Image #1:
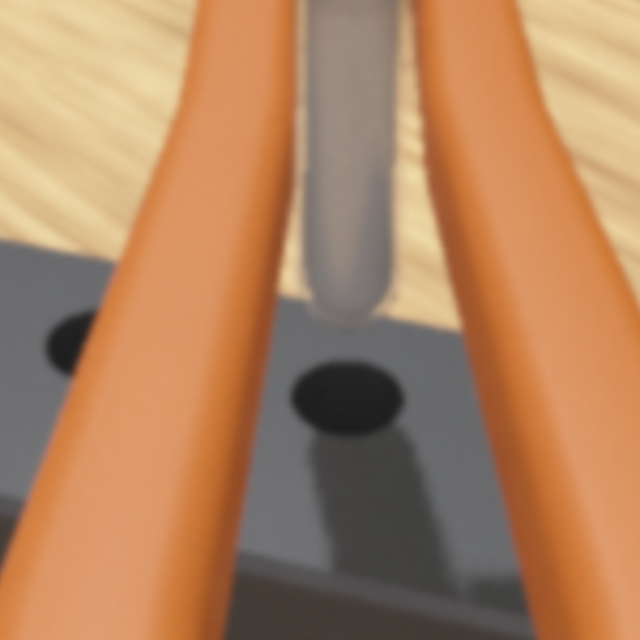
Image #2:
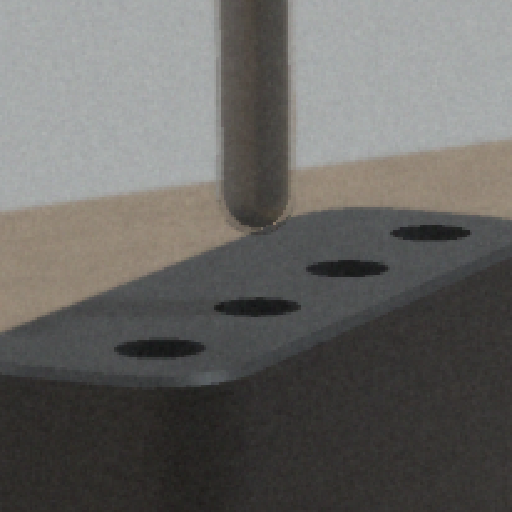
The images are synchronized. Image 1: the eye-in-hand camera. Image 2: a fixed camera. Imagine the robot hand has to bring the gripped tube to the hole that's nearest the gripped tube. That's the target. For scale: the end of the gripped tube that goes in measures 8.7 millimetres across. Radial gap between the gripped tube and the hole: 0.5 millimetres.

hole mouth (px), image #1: [347, 397]
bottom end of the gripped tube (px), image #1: [348, 317]
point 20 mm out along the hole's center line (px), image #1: [349, 199]
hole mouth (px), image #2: [257, 307]
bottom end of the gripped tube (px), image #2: [256, 234]
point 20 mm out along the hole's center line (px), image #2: [255, 129]
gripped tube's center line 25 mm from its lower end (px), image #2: [254, 9]
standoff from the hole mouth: 0.82 cm
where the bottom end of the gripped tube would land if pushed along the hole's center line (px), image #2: [257, 307]
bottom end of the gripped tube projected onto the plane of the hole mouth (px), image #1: [347, 397]
